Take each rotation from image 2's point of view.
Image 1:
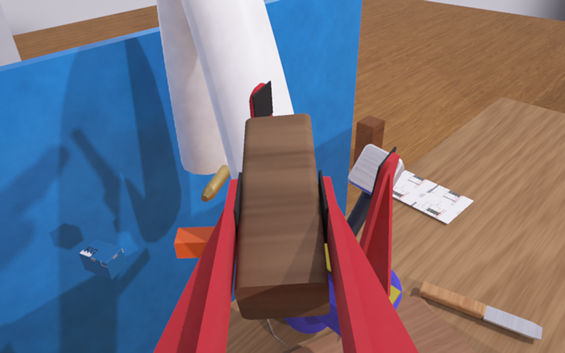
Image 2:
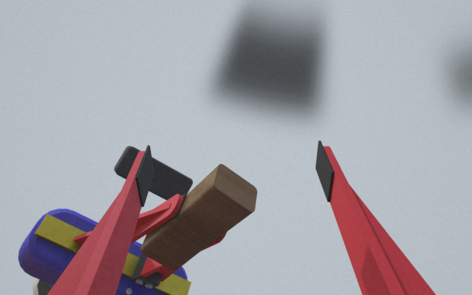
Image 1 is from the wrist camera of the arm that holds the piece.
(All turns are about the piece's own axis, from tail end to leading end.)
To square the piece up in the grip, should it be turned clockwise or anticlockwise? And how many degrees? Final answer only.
Anticlockwise, 4.3°
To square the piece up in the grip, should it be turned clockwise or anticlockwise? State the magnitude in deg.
Anticlockwise, 4.3°
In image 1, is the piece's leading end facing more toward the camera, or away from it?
Away
